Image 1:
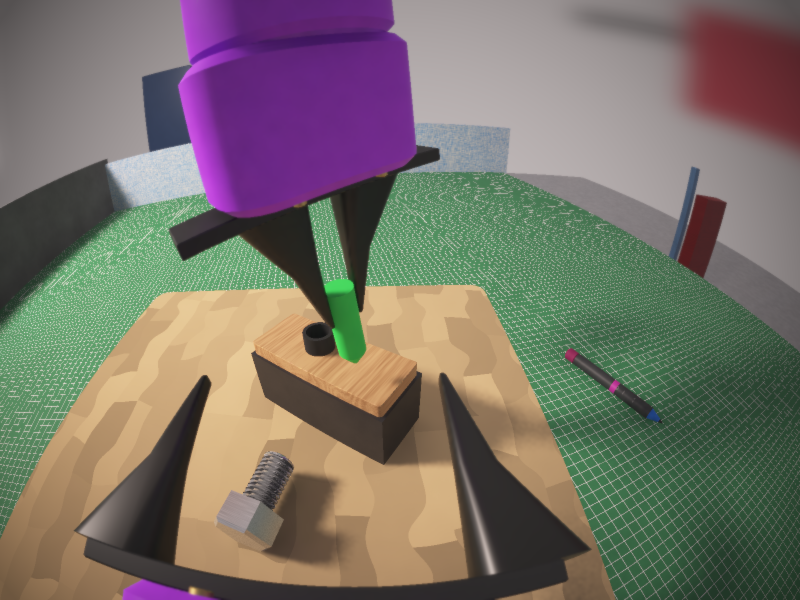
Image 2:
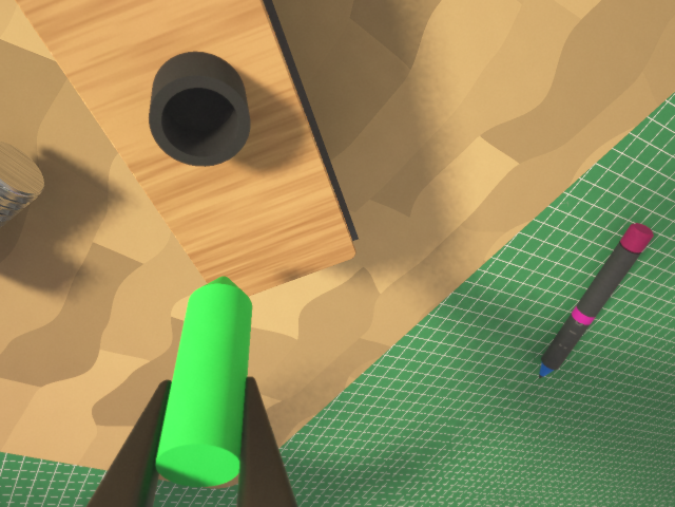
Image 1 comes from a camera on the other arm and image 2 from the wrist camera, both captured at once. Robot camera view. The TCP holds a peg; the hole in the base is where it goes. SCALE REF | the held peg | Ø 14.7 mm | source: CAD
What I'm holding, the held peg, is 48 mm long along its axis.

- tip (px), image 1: x=355, y=361
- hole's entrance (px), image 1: x=317, y=331
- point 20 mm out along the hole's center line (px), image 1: x=313, y=303
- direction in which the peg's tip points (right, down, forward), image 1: [0.09, 0.80, 0.59]
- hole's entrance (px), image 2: x=200, y=123
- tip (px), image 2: x=223, y=280
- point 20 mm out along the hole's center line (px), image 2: x=202, y=177
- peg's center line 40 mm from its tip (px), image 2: x=204, y=426
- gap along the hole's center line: 2.5 mm
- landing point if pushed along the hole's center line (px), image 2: x=223, y=274
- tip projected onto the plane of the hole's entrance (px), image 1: x=355, y=365
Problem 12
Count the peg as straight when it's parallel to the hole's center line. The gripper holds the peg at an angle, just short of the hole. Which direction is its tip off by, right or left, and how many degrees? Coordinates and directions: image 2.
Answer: Right, 8 degrees
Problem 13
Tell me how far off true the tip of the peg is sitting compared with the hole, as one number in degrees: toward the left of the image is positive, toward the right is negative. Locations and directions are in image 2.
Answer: -8°
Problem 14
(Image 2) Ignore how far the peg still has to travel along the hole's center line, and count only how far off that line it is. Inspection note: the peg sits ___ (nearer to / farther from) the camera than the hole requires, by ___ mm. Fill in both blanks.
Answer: Farther from, 40.2 mm
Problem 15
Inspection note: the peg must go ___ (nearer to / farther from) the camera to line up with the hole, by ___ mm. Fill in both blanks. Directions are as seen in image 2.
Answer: Nearer to, 40.2 mm
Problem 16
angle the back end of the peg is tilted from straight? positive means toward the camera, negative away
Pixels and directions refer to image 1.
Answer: +4°
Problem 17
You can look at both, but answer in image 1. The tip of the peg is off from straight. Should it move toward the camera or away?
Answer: toward
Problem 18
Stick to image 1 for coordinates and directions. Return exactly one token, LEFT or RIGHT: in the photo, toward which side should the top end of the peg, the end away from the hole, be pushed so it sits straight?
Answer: RIGHT
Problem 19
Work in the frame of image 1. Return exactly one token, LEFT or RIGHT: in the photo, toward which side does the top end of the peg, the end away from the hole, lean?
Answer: LEFT
